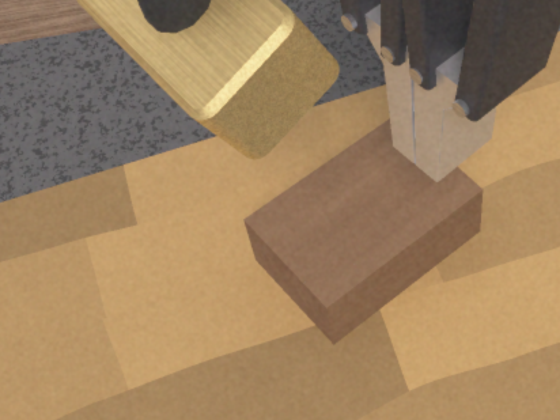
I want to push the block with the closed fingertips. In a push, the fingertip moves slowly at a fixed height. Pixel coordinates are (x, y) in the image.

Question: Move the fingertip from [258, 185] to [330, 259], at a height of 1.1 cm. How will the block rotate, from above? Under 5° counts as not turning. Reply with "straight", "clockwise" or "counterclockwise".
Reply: counterclockwise
